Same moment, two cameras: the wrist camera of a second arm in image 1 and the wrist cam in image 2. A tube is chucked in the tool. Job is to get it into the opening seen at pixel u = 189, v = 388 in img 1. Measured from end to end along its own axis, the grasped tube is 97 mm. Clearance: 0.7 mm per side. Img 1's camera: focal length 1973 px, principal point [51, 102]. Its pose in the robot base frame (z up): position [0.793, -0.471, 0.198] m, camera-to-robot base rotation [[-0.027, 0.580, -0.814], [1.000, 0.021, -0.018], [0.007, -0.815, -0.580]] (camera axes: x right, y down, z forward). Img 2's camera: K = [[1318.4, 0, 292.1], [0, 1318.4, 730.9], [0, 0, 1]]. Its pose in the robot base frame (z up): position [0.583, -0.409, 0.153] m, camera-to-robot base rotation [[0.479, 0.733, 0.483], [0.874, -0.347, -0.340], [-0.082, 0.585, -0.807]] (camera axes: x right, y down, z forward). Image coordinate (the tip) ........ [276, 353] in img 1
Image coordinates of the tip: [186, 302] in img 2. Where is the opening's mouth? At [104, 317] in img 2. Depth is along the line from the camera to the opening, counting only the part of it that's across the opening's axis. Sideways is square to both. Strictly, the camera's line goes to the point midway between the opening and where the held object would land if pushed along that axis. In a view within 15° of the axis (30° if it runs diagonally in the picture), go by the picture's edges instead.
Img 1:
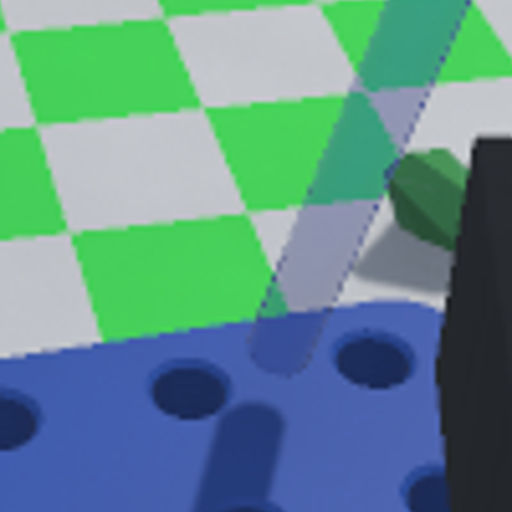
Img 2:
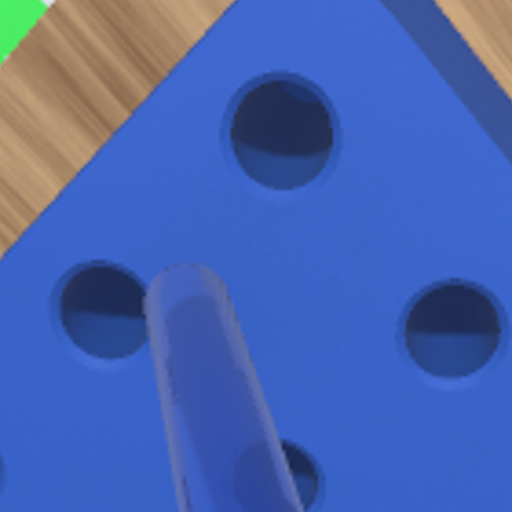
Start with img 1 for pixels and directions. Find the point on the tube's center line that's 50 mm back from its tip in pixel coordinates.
[404, 56]

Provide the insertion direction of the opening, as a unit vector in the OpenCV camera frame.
[-0.01, 0.81, 0.58]

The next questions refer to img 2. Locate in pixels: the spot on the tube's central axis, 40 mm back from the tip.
[232, 479]

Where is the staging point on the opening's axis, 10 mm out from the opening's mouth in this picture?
[83, 351]

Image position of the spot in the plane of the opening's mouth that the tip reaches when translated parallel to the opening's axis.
[197, 279]

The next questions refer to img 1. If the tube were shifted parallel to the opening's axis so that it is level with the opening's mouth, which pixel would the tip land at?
[272, 396]

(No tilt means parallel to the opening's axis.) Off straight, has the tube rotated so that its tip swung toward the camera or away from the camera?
Away from the camera

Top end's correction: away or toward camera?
away

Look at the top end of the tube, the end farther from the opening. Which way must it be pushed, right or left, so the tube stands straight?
Left

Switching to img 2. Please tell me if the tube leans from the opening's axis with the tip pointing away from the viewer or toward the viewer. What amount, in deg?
away, 7 degrees
